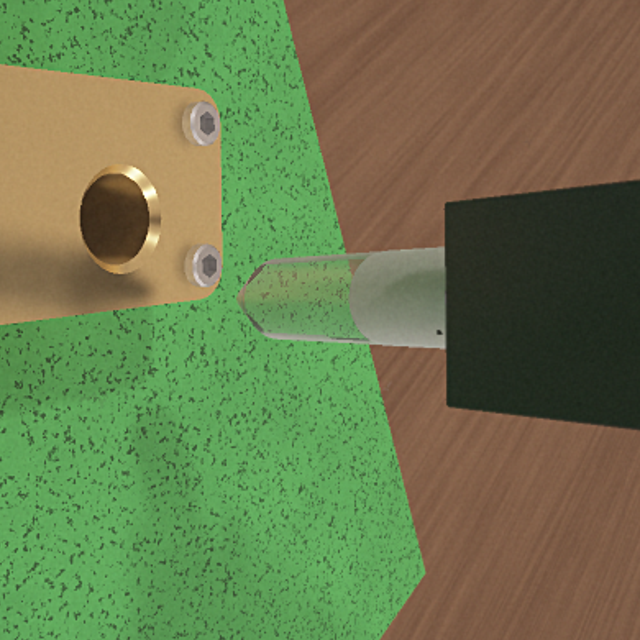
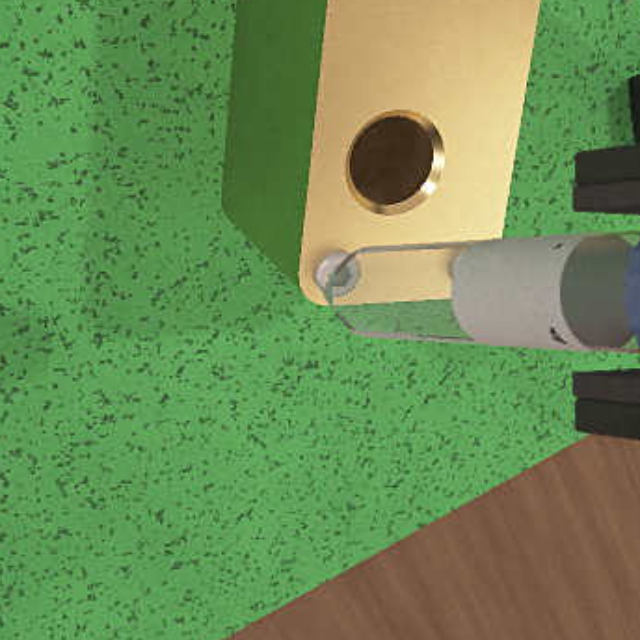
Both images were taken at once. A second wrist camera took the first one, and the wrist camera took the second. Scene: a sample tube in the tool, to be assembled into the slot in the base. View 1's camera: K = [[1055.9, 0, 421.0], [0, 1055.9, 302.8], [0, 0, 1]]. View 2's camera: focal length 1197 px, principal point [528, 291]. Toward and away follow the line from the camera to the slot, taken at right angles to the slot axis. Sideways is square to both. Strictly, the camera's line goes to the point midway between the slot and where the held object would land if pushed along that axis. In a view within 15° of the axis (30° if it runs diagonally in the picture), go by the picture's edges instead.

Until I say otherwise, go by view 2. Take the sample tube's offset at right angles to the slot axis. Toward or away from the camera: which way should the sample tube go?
Away from the camera
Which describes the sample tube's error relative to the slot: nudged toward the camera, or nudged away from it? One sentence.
It's nudged toward the camera.
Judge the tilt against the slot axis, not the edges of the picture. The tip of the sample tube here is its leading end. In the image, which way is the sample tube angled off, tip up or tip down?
Tip down
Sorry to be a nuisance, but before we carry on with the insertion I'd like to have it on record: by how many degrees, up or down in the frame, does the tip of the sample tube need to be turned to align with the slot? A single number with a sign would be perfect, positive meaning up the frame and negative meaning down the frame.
+20°
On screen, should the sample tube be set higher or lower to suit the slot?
higher
